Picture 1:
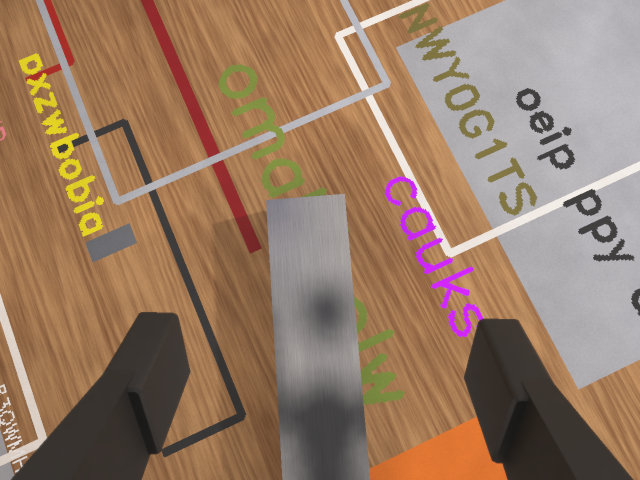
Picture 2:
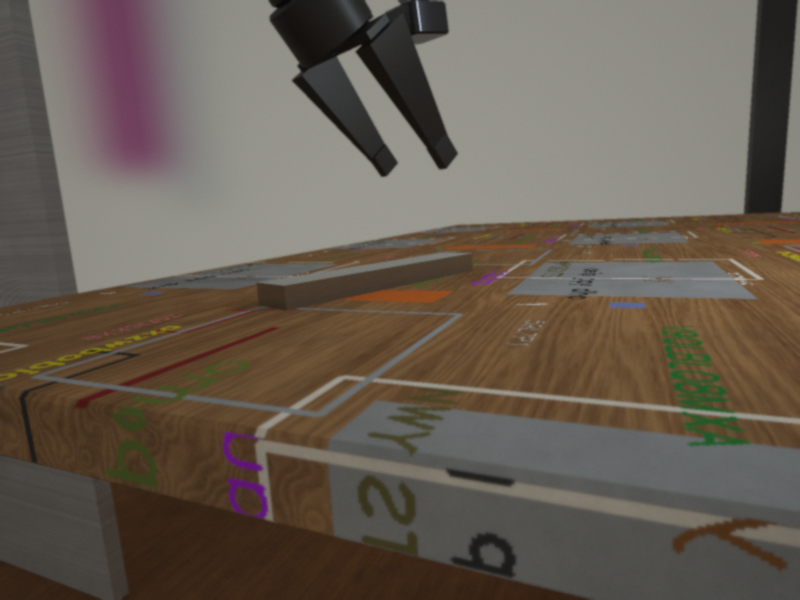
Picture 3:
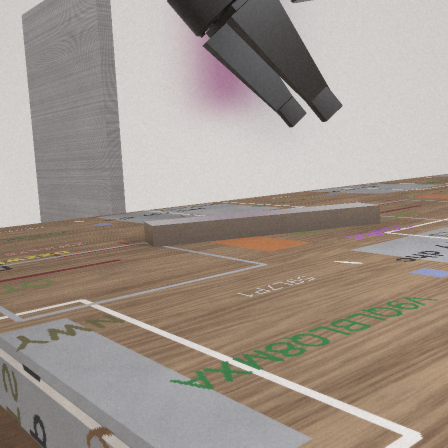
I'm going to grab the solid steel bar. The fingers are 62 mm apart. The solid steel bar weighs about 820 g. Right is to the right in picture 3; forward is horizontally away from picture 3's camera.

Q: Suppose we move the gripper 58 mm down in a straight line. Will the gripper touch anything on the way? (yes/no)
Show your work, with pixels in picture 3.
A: Path of the gripper's tip: (314, 117) to (316, 187)
Height above the table: 92 mm to 34 mm
Nothing is in the way.
Answer: no
